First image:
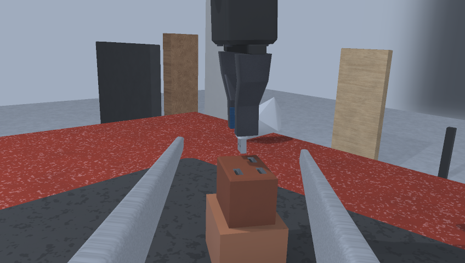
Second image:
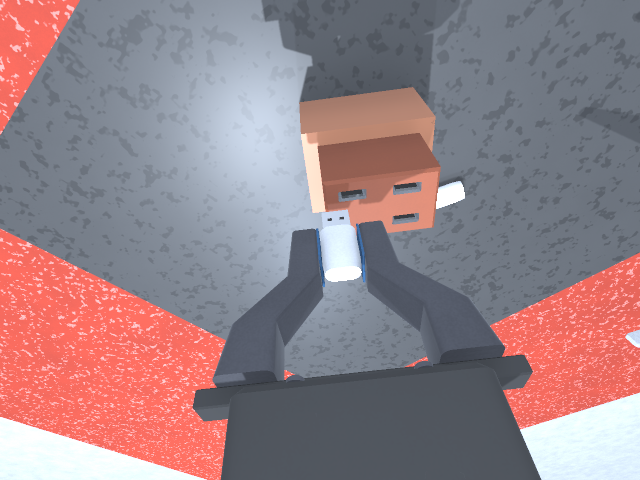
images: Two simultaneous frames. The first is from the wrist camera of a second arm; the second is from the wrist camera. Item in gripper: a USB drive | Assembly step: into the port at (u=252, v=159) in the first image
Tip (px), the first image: (242, 151)
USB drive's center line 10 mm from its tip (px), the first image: (241, 139)
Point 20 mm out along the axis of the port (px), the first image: (253, 135)
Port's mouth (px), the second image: (352, 195)
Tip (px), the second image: (334, 214)
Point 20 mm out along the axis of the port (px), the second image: (358, 222)
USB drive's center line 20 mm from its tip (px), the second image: (339, 245)
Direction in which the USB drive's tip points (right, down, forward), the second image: [-0.06, -0.69, 0.73]
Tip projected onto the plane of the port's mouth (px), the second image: (334, 209)
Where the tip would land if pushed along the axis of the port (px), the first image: (241, 156)
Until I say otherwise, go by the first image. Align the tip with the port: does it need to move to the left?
No
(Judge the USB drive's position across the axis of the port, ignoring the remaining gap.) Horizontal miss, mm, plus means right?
-8 mm
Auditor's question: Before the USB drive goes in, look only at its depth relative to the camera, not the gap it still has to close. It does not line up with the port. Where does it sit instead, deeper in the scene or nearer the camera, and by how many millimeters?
Deeper in the scene, 7 mm
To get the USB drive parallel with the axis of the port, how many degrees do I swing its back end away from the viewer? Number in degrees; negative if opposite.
0
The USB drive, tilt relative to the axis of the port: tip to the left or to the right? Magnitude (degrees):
3 degrees right
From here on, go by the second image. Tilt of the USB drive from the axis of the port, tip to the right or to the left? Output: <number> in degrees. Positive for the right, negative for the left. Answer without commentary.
1
